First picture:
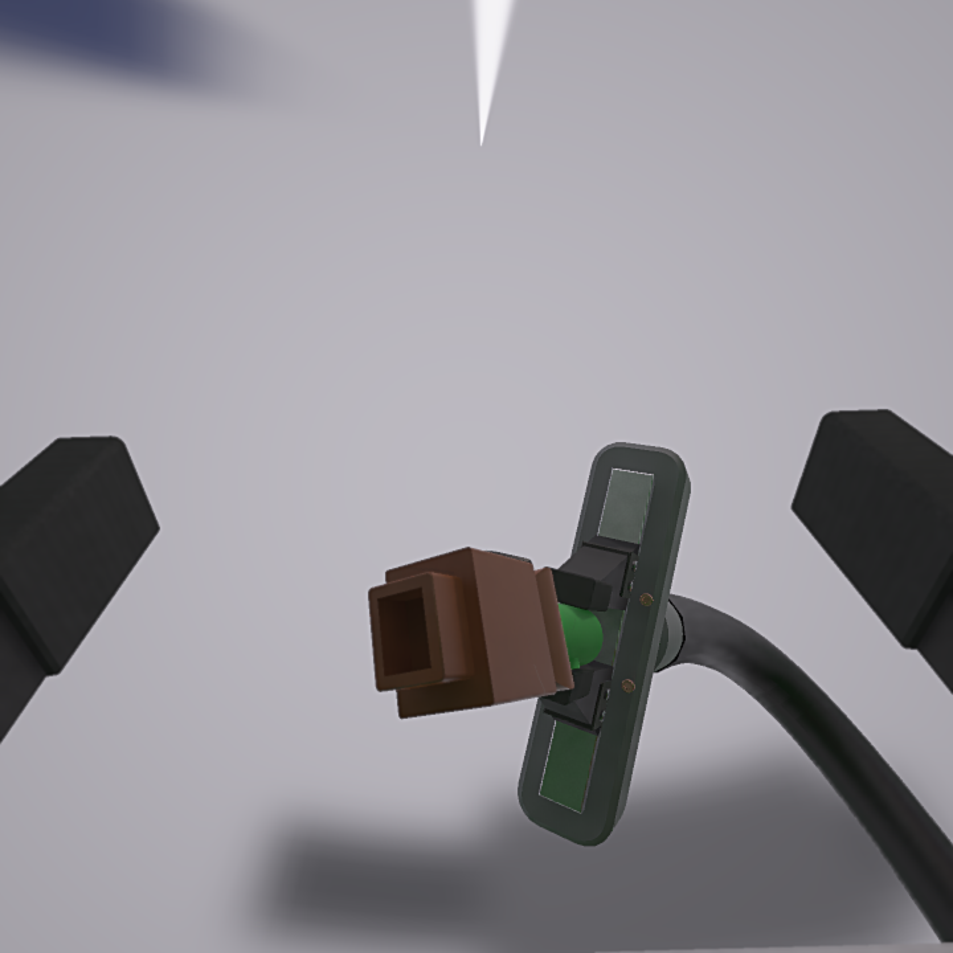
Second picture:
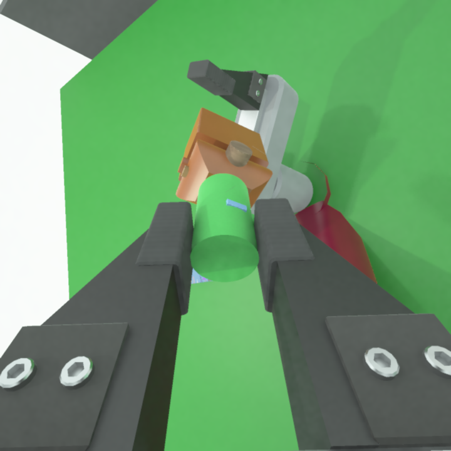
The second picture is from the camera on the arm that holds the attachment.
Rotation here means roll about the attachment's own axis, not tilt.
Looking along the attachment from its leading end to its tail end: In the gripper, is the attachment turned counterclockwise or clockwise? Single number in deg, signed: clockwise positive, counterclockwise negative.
-26
